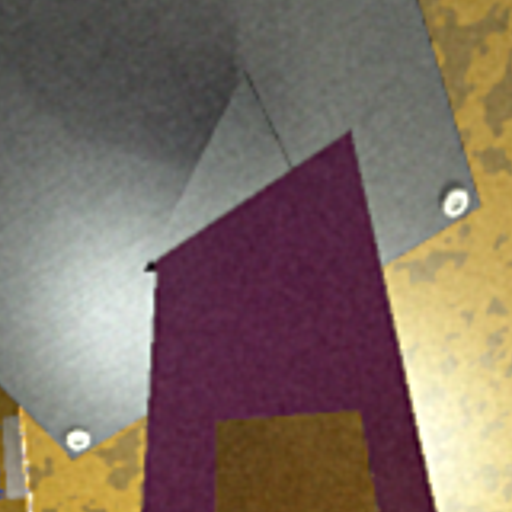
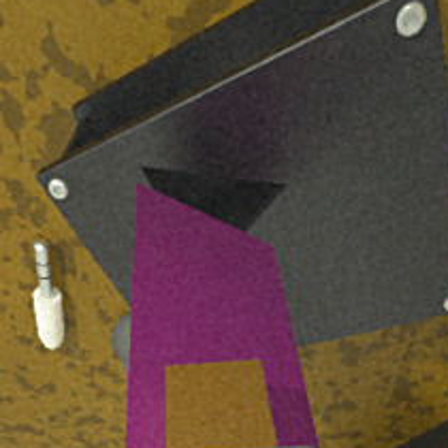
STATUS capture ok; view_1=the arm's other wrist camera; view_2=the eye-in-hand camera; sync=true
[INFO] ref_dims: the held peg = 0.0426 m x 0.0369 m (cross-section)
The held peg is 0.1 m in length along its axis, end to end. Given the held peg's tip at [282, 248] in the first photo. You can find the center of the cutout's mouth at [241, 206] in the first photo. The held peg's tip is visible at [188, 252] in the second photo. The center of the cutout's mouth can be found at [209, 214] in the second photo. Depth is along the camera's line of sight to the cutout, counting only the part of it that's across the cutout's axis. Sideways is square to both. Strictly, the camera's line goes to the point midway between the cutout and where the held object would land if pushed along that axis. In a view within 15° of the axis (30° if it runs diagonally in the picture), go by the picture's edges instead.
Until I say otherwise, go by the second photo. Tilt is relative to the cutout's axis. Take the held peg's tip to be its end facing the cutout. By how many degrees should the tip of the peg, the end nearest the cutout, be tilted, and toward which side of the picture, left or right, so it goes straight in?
10° to the right

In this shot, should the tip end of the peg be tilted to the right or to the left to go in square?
It should be tilted to the right.

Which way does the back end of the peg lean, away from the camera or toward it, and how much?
Toward the camera, 8 degrees.

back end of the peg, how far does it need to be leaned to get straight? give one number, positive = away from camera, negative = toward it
+8°

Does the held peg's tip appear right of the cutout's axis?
No

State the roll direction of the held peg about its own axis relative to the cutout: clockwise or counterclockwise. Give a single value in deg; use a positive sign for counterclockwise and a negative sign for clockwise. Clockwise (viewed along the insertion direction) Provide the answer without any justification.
-24
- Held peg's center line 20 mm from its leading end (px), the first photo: [288, 311]
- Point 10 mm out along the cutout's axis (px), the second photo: [204, 235]
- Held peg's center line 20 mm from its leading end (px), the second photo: [190, 294]
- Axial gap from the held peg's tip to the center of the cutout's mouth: 19 mm
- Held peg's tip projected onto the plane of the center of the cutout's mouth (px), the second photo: [198, 211]
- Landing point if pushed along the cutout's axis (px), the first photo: [257, 206]
